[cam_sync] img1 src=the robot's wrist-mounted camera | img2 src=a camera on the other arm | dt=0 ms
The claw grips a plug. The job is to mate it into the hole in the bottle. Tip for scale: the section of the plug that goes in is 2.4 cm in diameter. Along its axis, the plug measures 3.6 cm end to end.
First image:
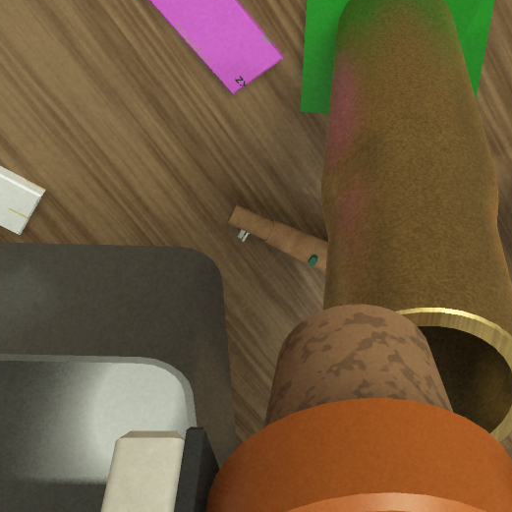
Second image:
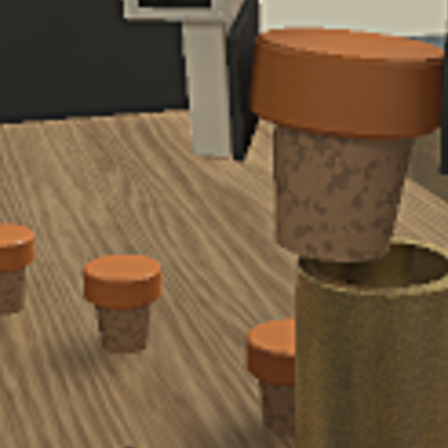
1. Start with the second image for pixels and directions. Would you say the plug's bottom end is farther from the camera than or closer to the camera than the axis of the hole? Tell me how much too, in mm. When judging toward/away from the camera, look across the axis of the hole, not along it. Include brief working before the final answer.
The second image: leading end at [332, 243], hole at [382, 263]
The first image: leading end at [354, 366], hole at [425, 394]
Let g be the gap along the axis, d the offset away from the second image's camera, and s the offset to the right in the second image
s ≈ -8.9 mm
In the second image it looks 3.1 mm out along the axis: 0.94 g + 0.33 d + 0.01 s = 3.1
In the first image it looks -4.3 mm out along the axis: 0.71 g - 0.71 d - 0.01 s = -4.3
Solving: g = 0.9 mm, d = 7.1 mm
Final answer: 7.1 mm farther

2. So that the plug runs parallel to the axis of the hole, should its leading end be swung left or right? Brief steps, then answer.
Leading end at [332, 243]
30 mm back along its center line: [349, 77]
If it were straight, that would be at [337, 77]
The difference has a component of 12.2 px right
At about 5.84 px/mm, that's 12.2 / 5.84 = 2.1 mm
Its tail end leans asin(2.1 / 30) = 4° that way, so its leading end points left
Final answer: Right

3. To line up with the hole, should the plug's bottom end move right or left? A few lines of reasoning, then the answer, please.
Leading end at [332, 243], hole at [382, 263]
Gap along the axis ≈ 0.9 mm
Pushed straight in, it lands at [332, 248]
Its miss has a component of 50.6 px left
Scale that way ≈ 5.7 px/mm
Offset = 50.6 / 5.7 = 8.9 mm
Final answer: Right

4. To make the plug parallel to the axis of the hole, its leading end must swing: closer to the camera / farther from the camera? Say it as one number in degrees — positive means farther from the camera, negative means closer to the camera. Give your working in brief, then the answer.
If it were straight, the plug would be seen about 71° from end-on
It's seen about 73° from end-on
Its tail end leans 73 - 71 = 2° farther from the camera, so its leading end points closer to the camera
Final answer: 2
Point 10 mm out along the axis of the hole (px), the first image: [430, 451]
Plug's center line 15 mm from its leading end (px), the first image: [361, 452]
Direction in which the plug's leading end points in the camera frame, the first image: [-0.07, -0.51, 0.86]
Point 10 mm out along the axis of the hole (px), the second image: [384, 207]
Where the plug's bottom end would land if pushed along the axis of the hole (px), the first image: [354, 361]
